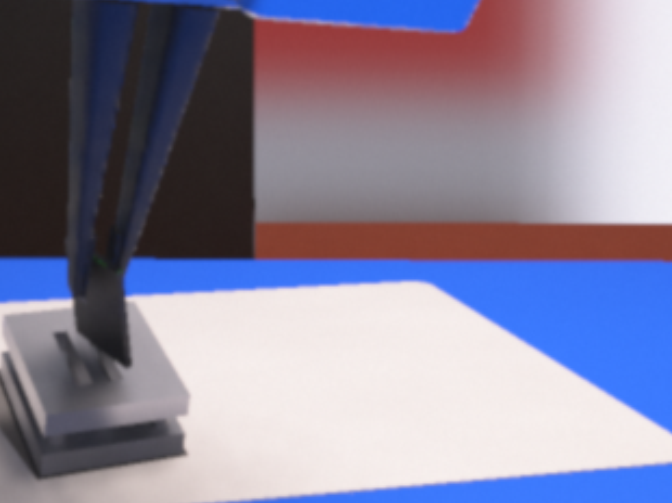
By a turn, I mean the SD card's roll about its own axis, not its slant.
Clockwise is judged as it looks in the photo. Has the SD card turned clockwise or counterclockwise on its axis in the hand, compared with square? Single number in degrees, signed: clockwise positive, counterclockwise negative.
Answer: -19
